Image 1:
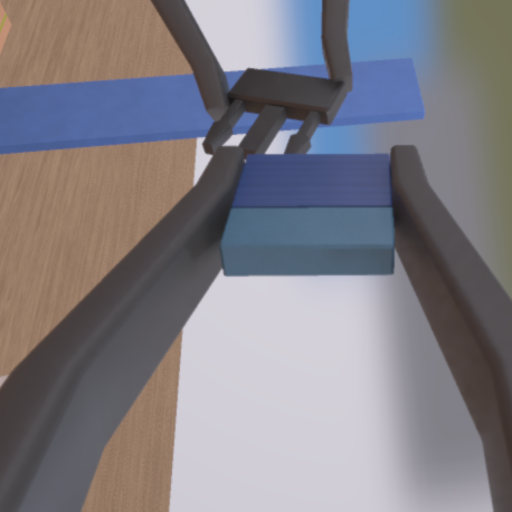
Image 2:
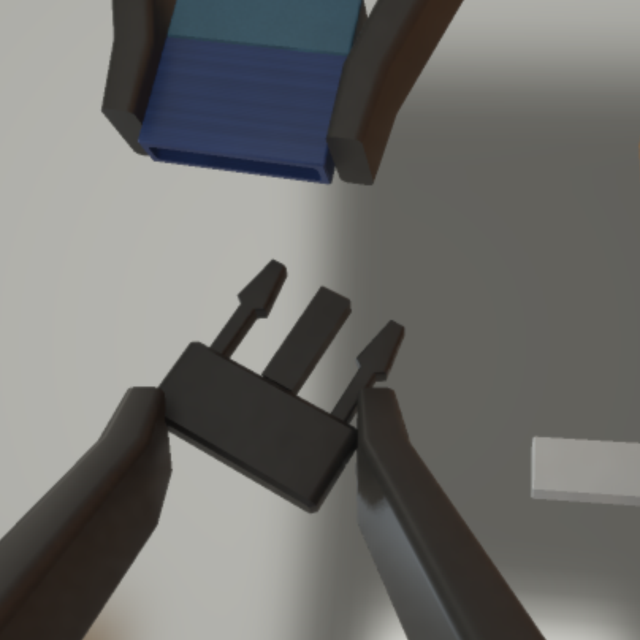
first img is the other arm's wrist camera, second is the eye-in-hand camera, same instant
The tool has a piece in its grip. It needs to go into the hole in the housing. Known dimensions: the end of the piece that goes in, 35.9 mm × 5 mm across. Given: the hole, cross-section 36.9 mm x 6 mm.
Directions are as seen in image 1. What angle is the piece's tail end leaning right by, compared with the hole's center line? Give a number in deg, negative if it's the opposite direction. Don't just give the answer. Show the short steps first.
Leading end at (247, 156)
30 mm back along its center line: (284, 99)
If it were straight, that would be at (260, 111)
The difference has a component of 21.2 px right
At about 2.81 px/mm, that's 21.2 / 2.81 = 7.5 mm
Its tail end leans asin(7.5 / 30) = 14° that way, so its leading end points left
=> 14
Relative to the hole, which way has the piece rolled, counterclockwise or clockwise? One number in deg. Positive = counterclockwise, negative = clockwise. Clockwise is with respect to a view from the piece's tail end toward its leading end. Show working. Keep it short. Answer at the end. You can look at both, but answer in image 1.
Across its leading end, its midline runs from (203, 148) to (293, 164)
Matched to the hole, that would run from (202, 147) to (293, 165)
So it's rolled about 2° clockwise
=> -2
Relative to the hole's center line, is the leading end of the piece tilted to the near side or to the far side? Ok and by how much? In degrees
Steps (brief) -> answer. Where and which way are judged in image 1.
Leading end at (247, 156)
30 mm back along its center line: (284, 99)
If it were straight, that would be at (260, 111)
The difference has a component of 19.4 px to the near side
At about 2.42 px/mm, that's 19.4 / 2.42 = 8.0 mm
Its tail end leans asin(8.0 / 30) = 15° that way, so its leading end points to the far side
=> far side, 15°
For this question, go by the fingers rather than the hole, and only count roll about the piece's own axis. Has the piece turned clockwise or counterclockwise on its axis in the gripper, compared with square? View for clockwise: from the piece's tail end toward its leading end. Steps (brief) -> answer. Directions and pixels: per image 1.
Across its leading end, its midline runs from (203, 148) to (293, 164)
Square in the fingers, that would run from (203, 150) to (292, 162)
So it's rolled about 4° counterclockwise
=> counterclockwise
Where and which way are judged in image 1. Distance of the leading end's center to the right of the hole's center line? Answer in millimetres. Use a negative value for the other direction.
-21.9
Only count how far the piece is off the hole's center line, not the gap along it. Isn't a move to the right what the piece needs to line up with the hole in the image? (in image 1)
Yes
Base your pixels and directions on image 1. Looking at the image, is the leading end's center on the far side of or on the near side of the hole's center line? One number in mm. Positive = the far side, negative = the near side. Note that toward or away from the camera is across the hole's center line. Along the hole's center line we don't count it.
16.1
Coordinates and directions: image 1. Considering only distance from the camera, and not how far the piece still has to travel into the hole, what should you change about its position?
Move it closer to the camera
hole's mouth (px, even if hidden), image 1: (319, 167)
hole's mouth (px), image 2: (234, 163)
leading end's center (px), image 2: (337, 297)
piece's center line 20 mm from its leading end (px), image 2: (286, 373)
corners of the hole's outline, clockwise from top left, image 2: (147, 146), (317, 168), (322, 181), (157, 159)
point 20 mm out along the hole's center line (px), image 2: (212, 253)
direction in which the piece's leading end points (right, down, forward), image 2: [0.51, -0.79, 0.35]
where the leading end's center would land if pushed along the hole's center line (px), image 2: (358, 199)
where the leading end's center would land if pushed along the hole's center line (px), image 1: (234, 197)
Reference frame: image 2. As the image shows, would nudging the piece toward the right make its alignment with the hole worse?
Yes
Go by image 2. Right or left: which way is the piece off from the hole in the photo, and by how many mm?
Right, 27.1 mm
